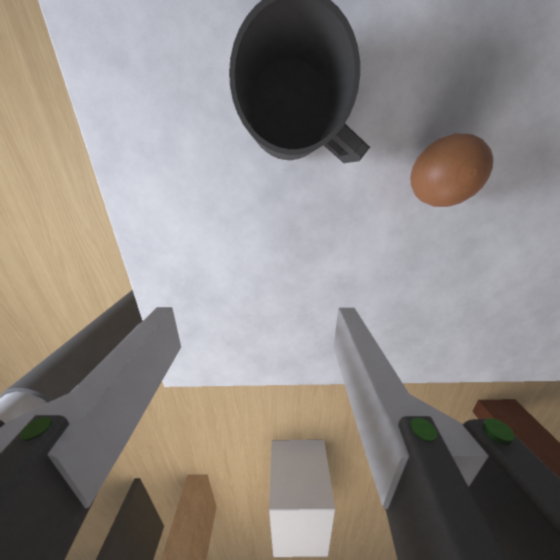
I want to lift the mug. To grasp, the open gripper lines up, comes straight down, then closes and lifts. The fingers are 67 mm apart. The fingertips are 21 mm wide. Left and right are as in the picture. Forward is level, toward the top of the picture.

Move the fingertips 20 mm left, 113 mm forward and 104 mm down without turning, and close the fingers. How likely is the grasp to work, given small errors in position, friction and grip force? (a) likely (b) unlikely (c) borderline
b
